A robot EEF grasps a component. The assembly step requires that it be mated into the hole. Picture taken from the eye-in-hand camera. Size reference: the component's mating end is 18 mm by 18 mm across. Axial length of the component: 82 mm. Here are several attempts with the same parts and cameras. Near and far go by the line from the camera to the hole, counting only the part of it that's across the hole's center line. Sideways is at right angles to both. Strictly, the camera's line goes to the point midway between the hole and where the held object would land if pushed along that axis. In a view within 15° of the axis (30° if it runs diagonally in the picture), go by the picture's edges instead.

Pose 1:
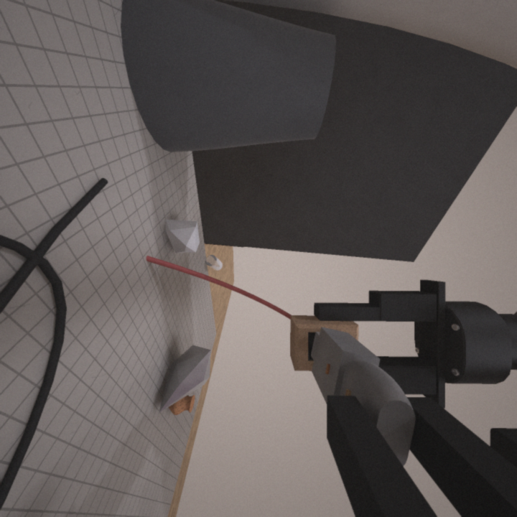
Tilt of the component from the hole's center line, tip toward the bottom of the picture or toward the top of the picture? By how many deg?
0°

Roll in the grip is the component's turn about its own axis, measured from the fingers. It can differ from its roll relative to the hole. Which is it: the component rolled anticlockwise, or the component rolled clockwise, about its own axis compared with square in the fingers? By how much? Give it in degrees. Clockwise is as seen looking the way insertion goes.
clockwise, 12°

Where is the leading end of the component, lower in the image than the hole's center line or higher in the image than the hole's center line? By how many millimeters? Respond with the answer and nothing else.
higher, 2 mm

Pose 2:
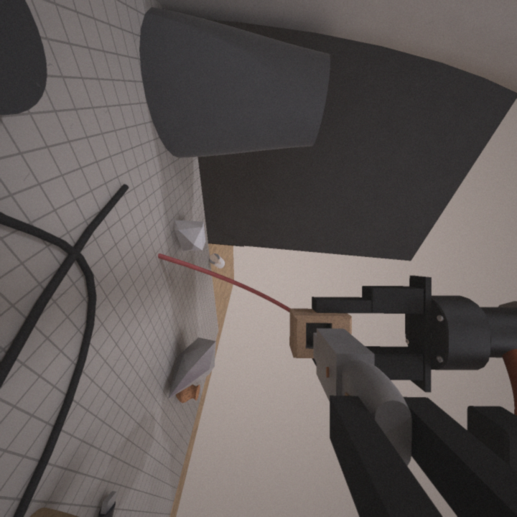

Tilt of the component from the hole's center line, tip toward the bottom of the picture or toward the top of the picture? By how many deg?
0°

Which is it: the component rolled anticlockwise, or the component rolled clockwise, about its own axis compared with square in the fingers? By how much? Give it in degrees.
0°

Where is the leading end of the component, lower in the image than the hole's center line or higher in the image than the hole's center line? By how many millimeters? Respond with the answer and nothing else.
0 mm

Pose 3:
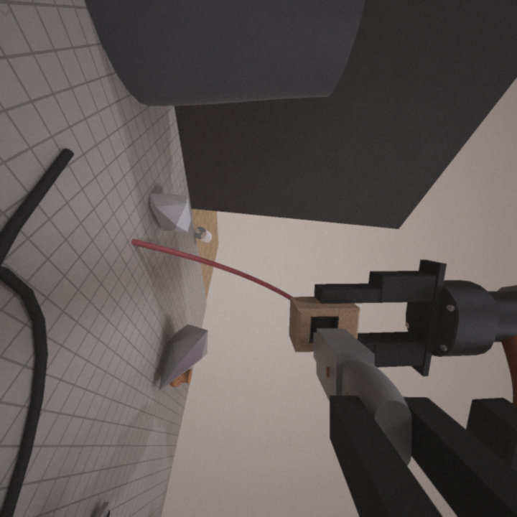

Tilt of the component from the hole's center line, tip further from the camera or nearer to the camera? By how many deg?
further, 11°

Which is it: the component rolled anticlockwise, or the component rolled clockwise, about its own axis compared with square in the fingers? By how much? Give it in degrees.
0°

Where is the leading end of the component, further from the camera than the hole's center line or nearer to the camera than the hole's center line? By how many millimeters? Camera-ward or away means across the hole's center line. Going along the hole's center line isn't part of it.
further, 8 mm

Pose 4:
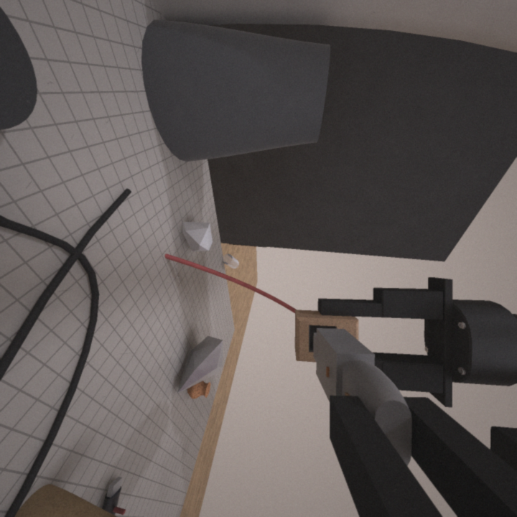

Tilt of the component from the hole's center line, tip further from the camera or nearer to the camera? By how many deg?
nearer, 3°

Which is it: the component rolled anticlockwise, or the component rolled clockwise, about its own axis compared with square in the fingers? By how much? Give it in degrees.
clockwise, 1°

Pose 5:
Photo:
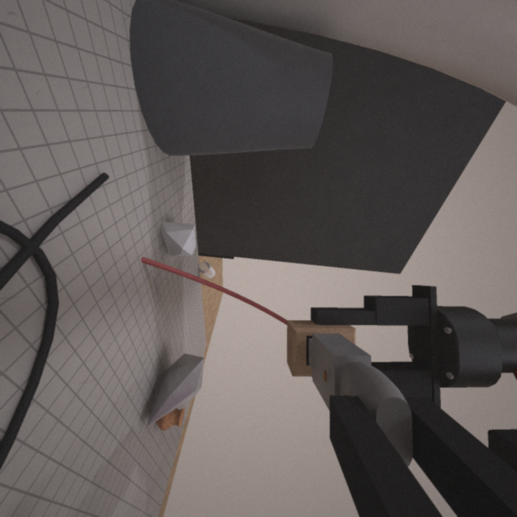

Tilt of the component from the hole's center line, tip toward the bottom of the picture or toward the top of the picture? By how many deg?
0°

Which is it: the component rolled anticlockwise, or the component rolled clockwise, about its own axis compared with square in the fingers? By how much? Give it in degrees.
clockwise, 1°

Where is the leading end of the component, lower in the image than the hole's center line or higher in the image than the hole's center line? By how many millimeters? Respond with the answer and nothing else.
0 mm

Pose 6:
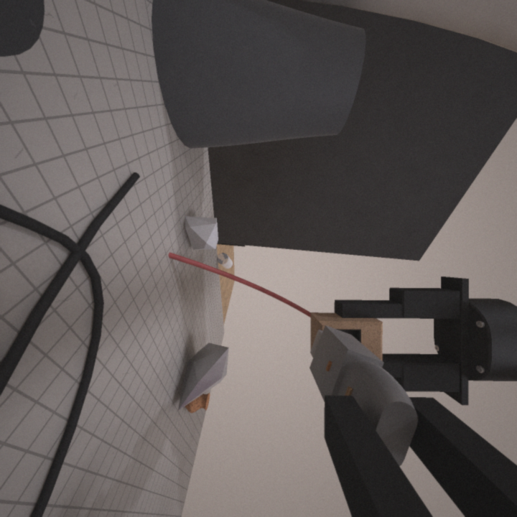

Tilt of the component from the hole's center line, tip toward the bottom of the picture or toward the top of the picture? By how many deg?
0°

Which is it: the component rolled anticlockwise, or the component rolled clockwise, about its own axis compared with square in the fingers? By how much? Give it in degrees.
clockwise, 20°

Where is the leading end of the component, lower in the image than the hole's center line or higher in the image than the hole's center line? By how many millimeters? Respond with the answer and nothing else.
0 mm

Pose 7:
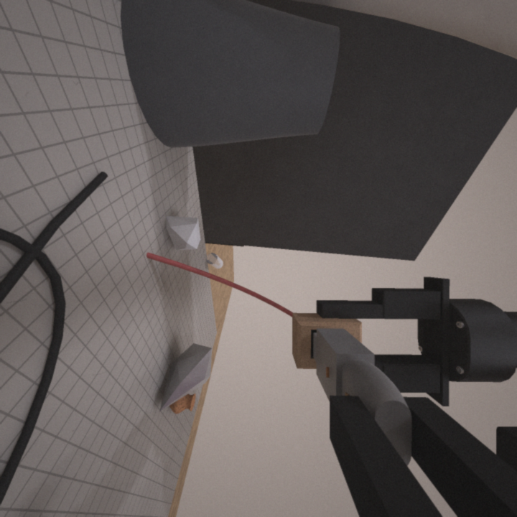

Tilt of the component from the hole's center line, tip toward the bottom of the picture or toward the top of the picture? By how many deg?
0°

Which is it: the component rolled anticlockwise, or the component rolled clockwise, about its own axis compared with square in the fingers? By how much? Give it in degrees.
0°

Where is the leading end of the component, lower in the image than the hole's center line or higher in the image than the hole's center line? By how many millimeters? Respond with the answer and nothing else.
0 mm

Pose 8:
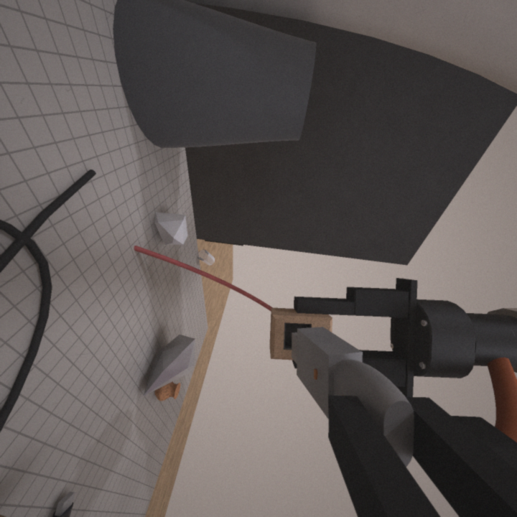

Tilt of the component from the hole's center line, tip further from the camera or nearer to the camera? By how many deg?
nearer, 7°

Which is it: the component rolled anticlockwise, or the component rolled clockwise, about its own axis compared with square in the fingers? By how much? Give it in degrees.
0°

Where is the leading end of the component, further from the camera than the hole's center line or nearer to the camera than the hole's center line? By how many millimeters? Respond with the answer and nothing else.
further, 1 mm
